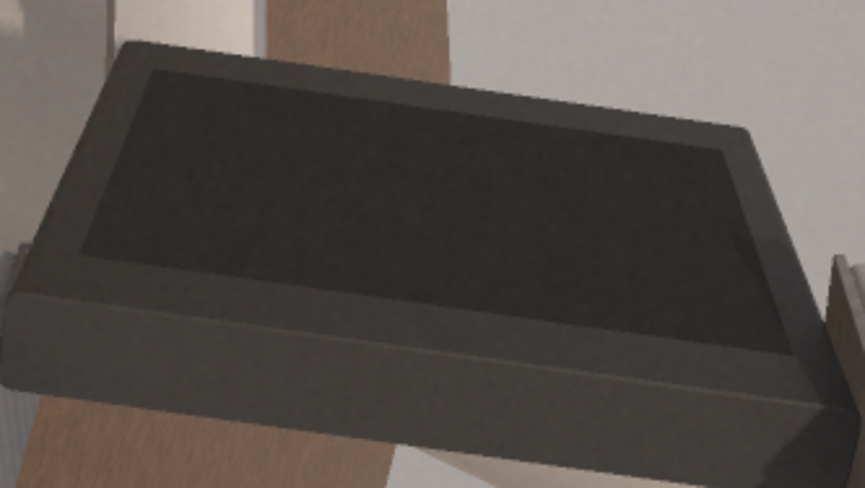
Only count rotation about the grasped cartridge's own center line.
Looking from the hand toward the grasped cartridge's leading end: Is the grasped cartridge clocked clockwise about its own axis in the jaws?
yes
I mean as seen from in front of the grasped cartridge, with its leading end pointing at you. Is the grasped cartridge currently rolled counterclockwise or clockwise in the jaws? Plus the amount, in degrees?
counterclockwise, 8°
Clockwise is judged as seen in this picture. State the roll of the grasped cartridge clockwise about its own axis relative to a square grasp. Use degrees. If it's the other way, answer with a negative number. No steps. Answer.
8
